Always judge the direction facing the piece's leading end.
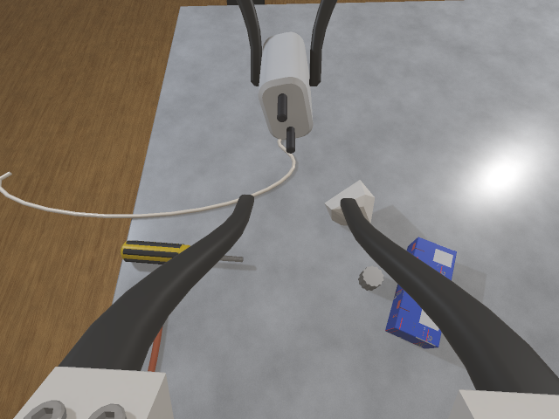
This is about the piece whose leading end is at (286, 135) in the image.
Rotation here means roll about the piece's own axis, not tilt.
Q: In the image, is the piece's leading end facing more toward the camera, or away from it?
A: Toward
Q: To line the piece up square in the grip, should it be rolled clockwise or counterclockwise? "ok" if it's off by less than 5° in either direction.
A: Clockwise
